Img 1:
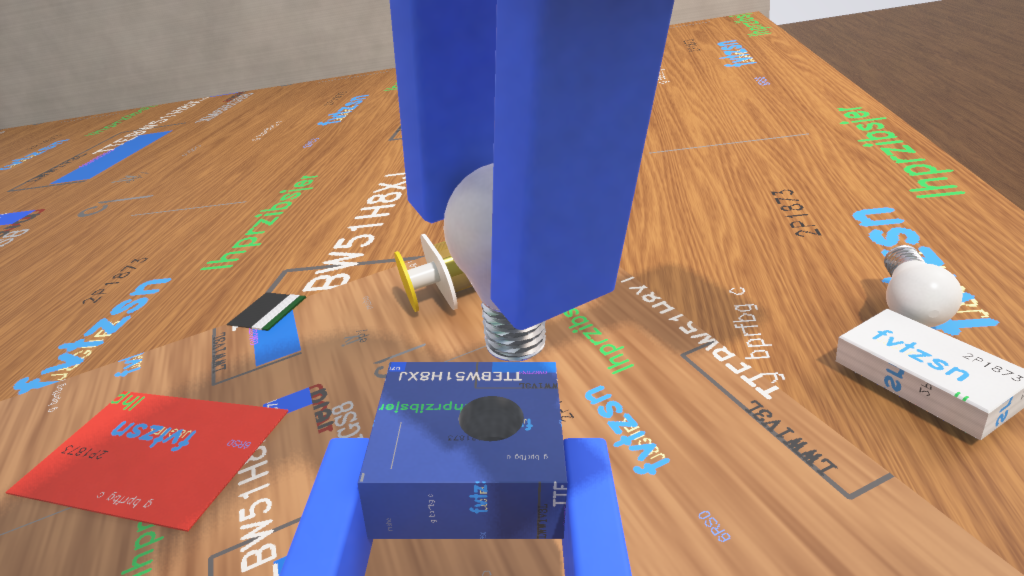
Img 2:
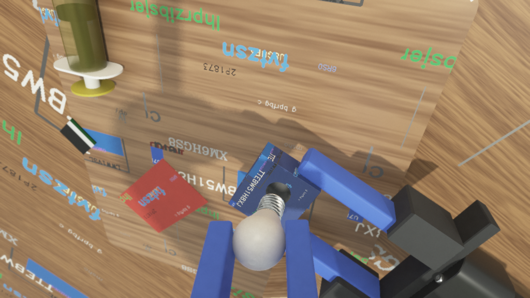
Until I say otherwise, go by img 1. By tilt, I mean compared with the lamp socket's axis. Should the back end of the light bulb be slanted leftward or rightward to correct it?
It should be slanted rightward.

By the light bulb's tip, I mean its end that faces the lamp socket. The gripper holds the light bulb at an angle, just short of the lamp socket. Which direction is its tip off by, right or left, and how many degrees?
Right, 3.4 degrees

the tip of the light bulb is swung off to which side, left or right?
right

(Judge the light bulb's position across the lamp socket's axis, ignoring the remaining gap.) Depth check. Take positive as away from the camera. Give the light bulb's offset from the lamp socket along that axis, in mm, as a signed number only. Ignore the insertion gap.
+1.9

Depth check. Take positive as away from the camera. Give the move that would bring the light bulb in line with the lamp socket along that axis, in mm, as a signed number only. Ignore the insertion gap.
-1.9

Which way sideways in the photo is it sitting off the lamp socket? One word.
right

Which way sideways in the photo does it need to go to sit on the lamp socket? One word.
left

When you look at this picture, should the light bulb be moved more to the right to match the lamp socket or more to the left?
left
